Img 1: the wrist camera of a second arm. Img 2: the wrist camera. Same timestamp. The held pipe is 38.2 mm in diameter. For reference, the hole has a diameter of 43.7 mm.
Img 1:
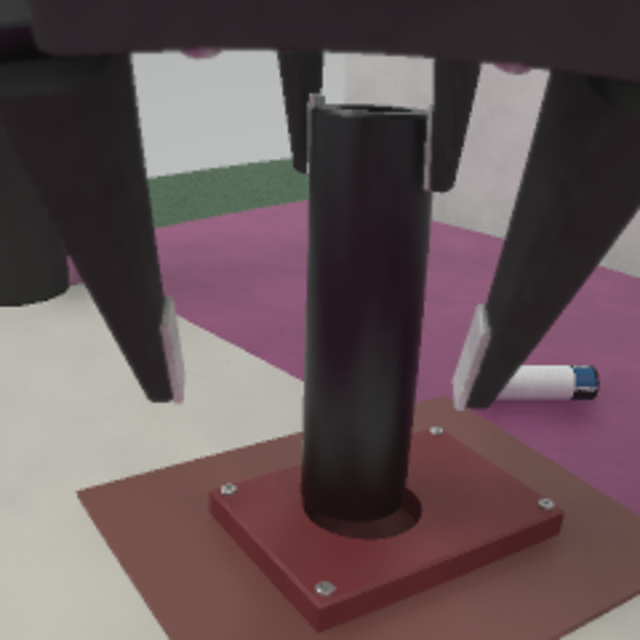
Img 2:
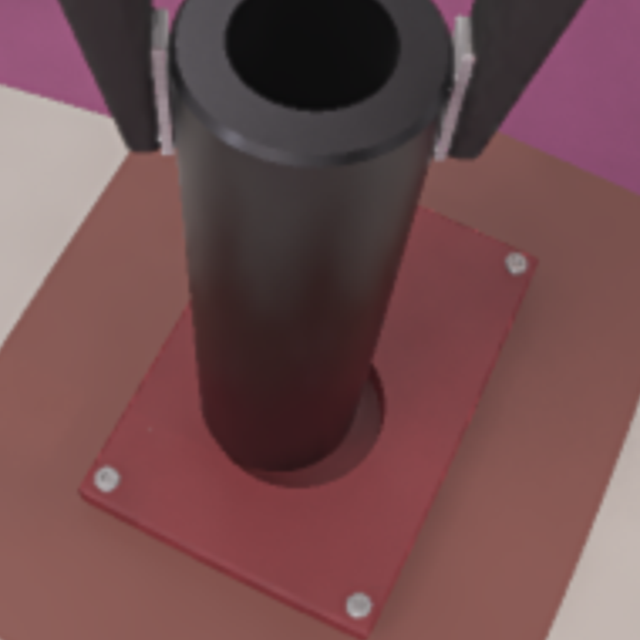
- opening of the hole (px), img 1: (362,504)
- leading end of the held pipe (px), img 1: (352,492)
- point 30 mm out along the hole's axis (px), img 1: (368,431)
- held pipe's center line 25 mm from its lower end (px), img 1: (357,431)
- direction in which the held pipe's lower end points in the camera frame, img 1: [-0.01, 0.85, 0.52]
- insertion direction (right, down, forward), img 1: [-0.01, 0.85, 0.52]
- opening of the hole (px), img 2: (296,402)
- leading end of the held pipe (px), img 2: (278,396)
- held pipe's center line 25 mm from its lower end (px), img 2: (282,357)
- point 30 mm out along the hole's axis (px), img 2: (303,356)
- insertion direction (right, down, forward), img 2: [-0.01, 0.45, 0.89]
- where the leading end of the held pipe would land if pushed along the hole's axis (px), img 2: (278,401)
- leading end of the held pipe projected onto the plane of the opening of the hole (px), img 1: (352,500)

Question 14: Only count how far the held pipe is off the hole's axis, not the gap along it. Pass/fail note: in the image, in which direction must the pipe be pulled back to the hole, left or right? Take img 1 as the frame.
Right

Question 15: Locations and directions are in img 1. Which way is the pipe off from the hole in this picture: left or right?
left
